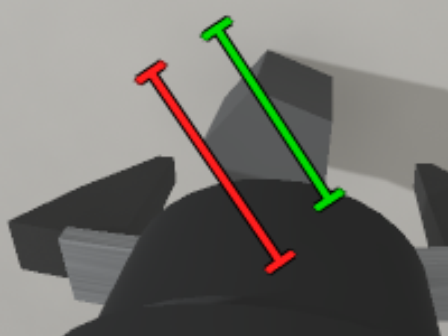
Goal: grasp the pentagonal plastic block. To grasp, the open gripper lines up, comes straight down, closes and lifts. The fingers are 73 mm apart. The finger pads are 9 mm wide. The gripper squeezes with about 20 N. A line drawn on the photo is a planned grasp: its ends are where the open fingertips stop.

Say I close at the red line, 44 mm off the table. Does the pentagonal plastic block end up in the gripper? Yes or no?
No
